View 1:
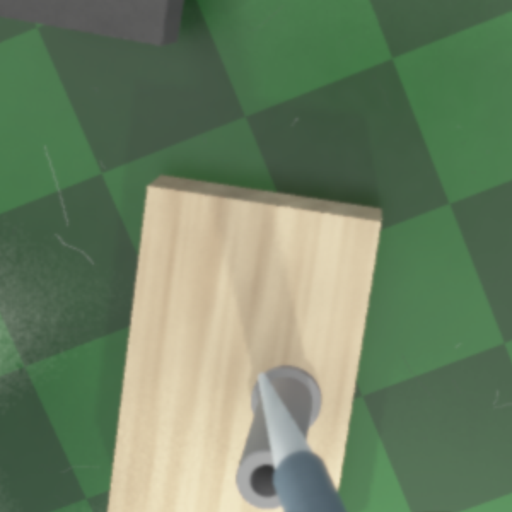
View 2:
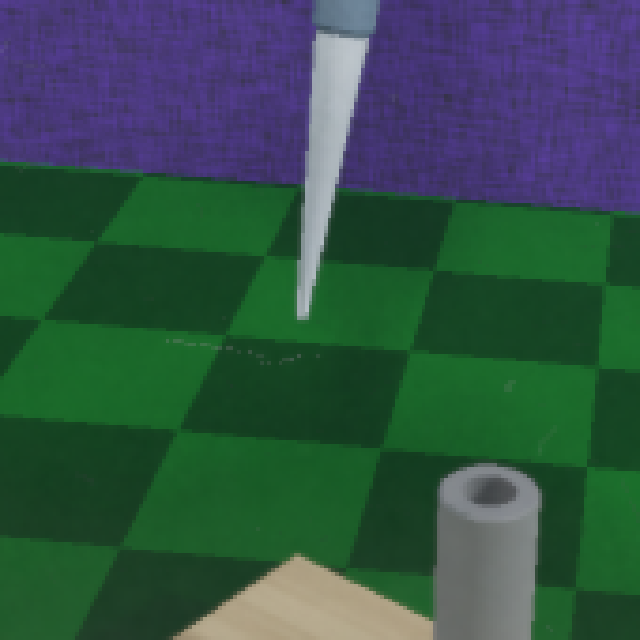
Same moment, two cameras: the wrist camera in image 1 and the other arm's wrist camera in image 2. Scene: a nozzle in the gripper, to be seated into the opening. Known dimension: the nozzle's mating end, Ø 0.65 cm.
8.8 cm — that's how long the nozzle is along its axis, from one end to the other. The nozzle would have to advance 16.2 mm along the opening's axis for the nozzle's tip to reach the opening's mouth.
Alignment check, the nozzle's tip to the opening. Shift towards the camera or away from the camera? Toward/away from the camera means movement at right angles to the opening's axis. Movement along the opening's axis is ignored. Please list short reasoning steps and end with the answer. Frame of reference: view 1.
View 1: tip at x=261, y=376, opening at x=267, y=480
View 2: tip at x=301, y=317, opening at x=489, y=490
Let g be the gap along the axis, d the offset away from view 1's camera, and s the offset to the right in view 1
s ≈ -6.2 mm
In view 1 it looks -17.0 mm out along the axis: 0.48 g + 0.88 d + 0.03 s = -17.0
In view 2 it looks 21.1 mm out along the axis: 0.84 g - 0.36 d + 0.41 s = 21.1
Solving: g = 16.2 mm, d = -27.9 mm
Answer: away
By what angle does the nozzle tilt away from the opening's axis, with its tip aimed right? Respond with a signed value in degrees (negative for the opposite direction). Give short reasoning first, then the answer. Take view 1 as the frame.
Tip at x=261, y=376
30 mm back along its center line: x=291, y=452
If it were straight, that would be at x=236, y=455
The difference has a component of 52.1 px right
At about 6.65 px/mm, that's 52.1 / 6.65 = 7.8 mm
Its rear end leans asin(7.8 / 30) = 15° that way, so its tip points left
Answer: -15
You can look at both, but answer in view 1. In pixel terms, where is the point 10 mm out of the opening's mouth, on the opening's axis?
x=261, y=507
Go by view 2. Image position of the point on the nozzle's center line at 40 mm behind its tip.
x=346, y=5
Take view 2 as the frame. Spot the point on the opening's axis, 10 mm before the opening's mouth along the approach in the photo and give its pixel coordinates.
x=492, y=423
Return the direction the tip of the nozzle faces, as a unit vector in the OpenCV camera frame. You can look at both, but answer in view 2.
[-0.17, 0.95, 0.26]
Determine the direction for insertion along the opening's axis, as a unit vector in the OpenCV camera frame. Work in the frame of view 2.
[-0.05, 0.87, 0.49]
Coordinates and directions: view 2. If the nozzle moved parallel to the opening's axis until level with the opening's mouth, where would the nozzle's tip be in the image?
x=302, y=425
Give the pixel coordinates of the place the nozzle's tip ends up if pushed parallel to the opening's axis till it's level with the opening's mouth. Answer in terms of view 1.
x=271, y=343
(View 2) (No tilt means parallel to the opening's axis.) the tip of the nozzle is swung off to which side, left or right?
left
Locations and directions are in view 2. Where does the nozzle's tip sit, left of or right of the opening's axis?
left
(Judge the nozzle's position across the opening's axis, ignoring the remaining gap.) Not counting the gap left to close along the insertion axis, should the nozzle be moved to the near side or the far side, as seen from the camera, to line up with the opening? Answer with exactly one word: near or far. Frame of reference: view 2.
near
